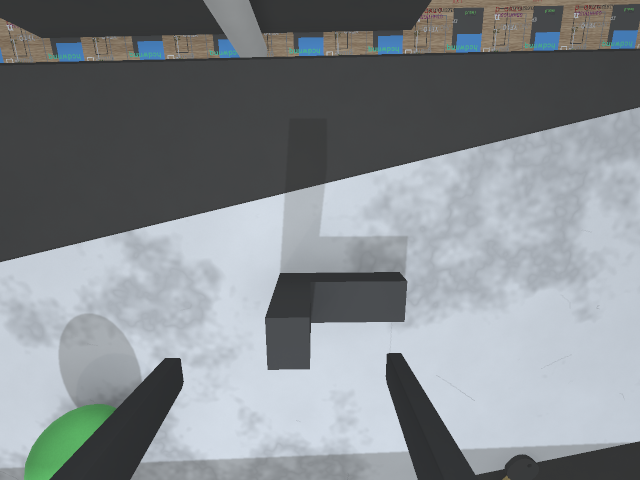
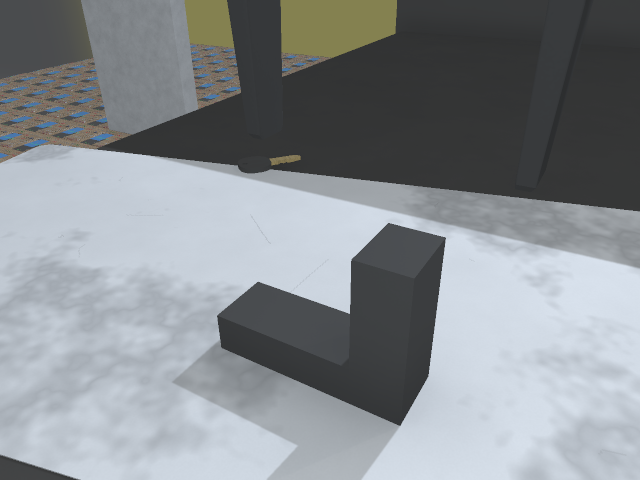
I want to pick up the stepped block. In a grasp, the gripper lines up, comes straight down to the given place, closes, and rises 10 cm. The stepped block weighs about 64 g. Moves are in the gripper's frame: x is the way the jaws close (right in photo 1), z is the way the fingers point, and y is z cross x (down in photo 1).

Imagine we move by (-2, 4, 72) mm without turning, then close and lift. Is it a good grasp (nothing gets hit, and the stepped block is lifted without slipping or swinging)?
Yes.

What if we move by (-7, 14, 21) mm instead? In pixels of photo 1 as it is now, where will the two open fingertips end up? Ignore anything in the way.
(190, 366) and (357, 362)

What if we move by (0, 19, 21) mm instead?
(208, 376) and (373, 372)
